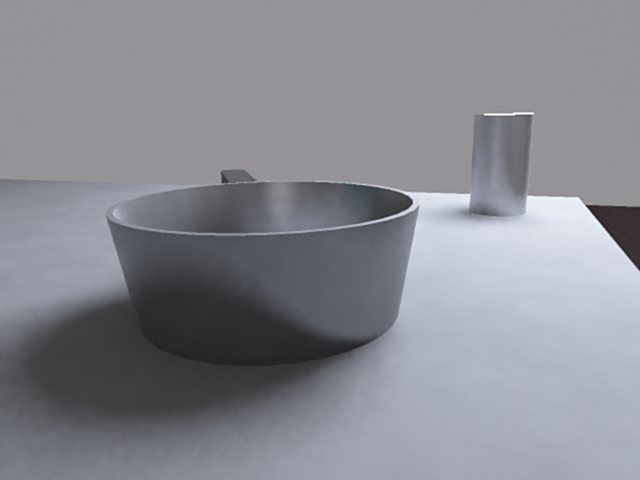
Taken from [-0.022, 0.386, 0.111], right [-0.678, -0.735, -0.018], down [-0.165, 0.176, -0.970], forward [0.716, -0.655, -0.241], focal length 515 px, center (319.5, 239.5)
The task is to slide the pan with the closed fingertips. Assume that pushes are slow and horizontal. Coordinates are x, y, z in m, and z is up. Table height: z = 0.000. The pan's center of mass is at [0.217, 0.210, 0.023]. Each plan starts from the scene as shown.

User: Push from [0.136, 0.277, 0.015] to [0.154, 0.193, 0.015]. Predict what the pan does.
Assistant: It slides, and turns counterclockwise by about 30° (seen from above).

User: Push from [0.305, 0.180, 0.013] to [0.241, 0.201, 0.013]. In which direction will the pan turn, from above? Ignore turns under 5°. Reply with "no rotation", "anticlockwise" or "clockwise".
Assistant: no rotation

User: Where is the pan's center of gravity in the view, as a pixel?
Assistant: [268, 266]

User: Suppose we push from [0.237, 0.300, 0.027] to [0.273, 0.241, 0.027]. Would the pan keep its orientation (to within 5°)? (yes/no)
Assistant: no

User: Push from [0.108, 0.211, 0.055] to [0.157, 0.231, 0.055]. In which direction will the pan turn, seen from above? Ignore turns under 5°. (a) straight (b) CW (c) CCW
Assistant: b

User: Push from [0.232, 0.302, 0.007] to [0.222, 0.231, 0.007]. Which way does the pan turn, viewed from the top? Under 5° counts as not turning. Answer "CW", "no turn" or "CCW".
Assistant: no turn

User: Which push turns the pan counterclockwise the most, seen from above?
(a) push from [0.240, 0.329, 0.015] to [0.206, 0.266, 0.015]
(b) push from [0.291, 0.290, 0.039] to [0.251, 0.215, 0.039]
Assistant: (a)
